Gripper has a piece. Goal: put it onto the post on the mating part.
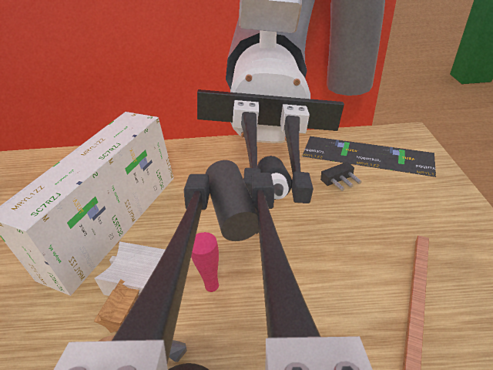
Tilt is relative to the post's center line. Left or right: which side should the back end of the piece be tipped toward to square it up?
Left
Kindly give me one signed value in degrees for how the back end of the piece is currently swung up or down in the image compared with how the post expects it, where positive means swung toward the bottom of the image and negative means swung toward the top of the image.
+25°
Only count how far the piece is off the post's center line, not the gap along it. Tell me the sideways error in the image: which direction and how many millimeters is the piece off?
Left, 25.9 mm
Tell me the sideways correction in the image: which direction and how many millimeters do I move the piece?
Right, 25.9 mm
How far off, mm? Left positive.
25.9 mm
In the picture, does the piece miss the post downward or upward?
It misses upward in the picture.
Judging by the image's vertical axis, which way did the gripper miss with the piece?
Up
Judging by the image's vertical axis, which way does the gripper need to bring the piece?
Down
